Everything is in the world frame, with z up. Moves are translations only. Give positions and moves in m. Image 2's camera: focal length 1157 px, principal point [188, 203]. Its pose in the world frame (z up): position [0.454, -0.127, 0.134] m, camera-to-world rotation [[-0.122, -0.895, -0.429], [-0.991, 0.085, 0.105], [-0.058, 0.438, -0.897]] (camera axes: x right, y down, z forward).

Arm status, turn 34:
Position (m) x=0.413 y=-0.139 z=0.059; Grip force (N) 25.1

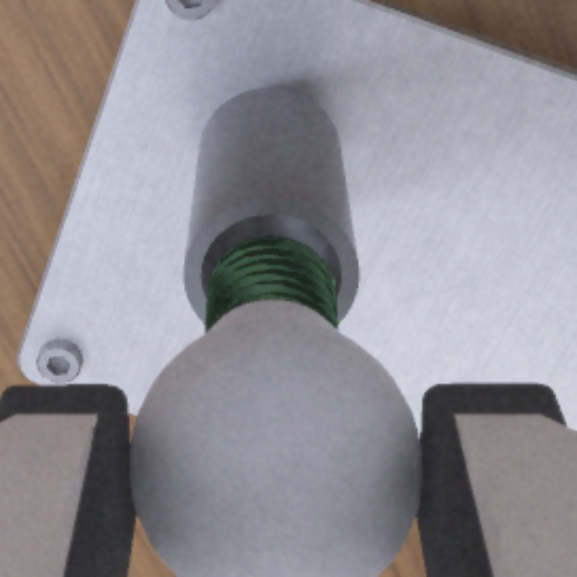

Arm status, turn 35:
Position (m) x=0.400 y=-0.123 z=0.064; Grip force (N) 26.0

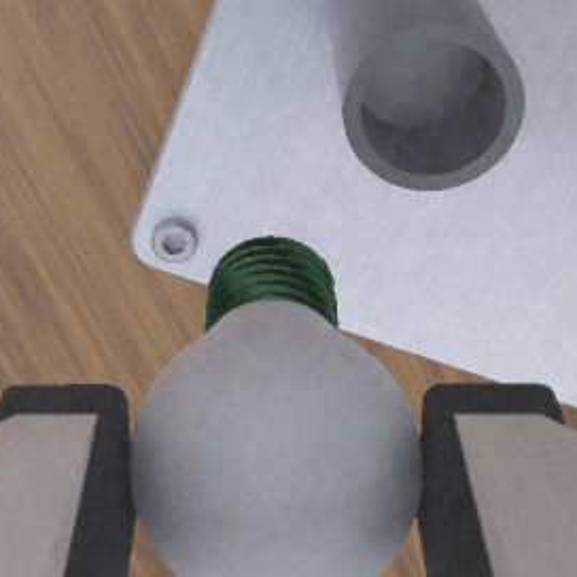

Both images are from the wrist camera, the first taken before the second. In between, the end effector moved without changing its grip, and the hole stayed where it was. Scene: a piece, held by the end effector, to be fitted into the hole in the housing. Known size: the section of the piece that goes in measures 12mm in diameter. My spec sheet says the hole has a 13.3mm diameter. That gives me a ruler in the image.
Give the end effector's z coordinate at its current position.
0.064 m

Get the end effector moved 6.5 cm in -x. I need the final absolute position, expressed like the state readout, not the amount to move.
x=0.335 y=-0.123 z=0.064
